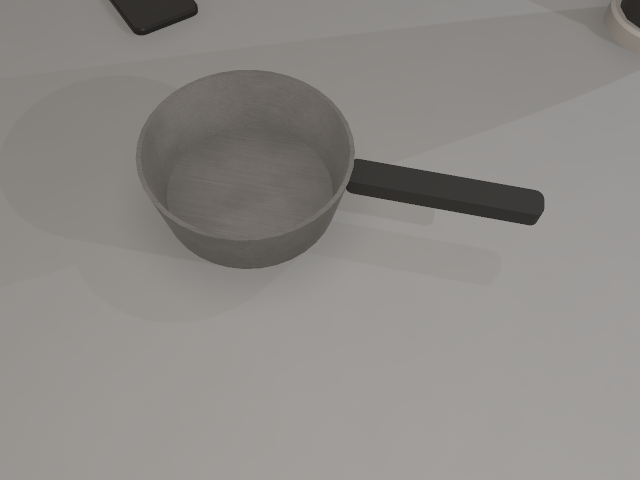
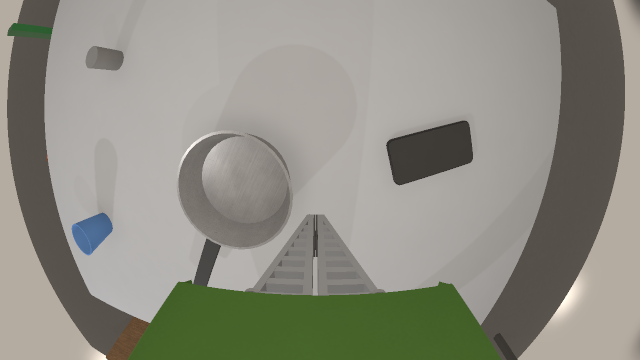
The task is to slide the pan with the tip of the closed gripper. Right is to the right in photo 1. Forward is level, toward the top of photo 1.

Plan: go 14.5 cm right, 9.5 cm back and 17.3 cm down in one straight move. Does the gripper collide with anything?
Yes.
